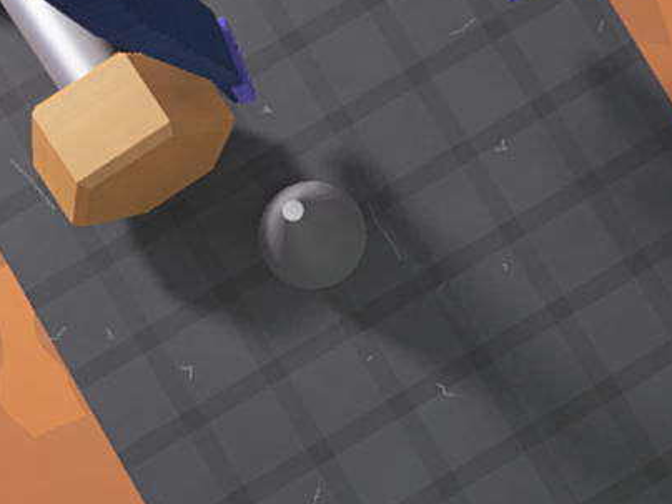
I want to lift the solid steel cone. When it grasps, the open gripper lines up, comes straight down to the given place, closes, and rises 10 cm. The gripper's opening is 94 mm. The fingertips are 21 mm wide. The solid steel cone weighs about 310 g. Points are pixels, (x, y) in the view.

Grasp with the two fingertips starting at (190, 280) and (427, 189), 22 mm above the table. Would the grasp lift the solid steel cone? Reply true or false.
true
